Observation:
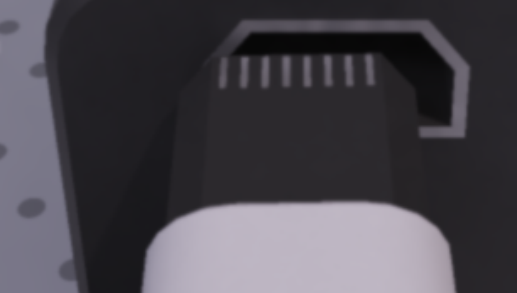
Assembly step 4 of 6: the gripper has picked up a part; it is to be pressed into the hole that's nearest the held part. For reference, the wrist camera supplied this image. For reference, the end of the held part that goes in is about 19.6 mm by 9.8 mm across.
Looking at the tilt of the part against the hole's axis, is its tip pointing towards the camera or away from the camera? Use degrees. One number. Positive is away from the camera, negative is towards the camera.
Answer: -3
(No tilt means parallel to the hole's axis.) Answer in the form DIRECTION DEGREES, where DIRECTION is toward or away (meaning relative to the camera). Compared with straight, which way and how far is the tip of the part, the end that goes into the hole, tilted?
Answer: toward 3
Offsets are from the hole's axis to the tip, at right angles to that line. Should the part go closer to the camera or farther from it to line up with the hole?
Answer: Closer
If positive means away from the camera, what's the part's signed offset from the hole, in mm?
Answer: +1.3 mm
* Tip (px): (297, 97)
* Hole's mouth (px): (335, 80)
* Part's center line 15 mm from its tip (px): (298, 238)
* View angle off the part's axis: 44°
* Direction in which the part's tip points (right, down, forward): [-0.03, -0.57, 0.82]
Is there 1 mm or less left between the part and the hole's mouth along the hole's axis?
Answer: Yes
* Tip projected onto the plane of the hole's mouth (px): (297, 91)
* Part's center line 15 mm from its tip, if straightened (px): (292, 229)
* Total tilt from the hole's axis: 4°
